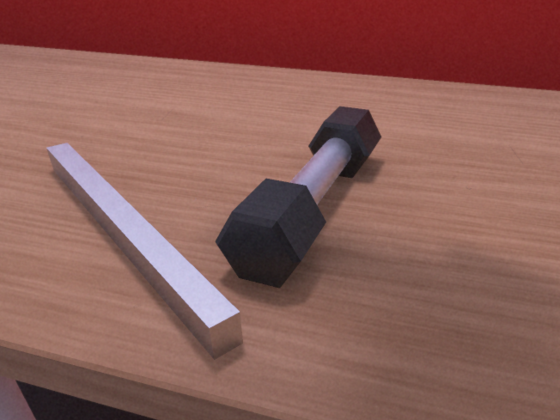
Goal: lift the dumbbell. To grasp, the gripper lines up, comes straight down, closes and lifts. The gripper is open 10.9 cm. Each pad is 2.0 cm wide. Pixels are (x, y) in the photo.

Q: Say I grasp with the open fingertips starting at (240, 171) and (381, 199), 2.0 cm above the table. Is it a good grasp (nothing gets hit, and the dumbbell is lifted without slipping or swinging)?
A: Yes.
